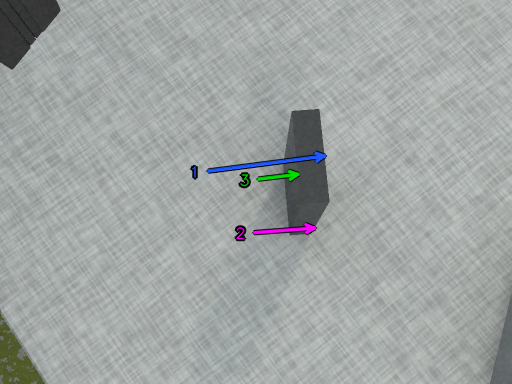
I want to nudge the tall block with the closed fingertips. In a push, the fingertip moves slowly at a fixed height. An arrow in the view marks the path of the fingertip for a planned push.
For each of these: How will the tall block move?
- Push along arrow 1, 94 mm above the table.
It starts to tip over.
